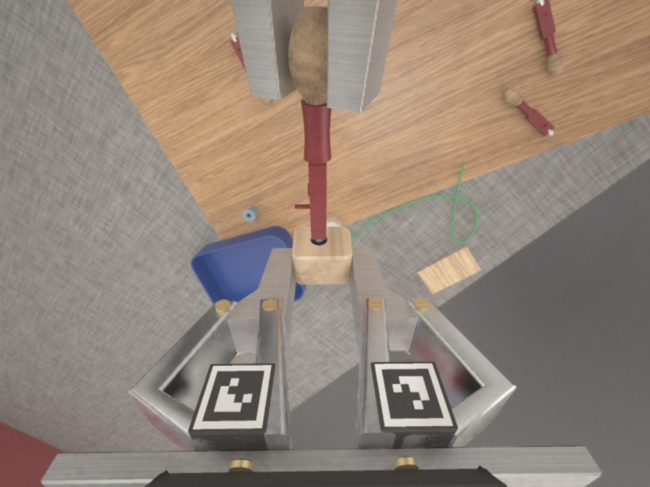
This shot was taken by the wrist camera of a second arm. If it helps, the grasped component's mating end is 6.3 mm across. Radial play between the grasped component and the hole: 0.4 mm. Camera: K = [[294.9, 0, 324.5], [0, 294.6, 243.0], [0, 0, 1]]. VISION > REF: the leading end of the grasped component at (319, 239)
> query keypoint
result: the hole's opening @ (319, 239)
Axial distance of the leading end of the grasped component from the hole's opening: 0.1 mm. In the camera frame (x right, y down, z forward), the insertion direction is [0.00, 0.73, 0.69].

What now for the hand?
It's lined up and straight, so slide it straight in.
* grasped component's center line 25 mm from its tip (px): (318, 187)
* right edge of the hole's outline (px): (327, 239)
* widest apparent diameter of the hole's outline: 17 px
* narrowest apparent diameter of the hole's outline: 11 px
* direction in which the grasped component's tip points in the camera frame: [0.00, 0.73, 0.69]
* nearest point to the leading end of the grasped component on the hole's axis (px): (319, 239)
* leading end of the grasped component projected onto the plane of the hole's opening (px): (319, 239)
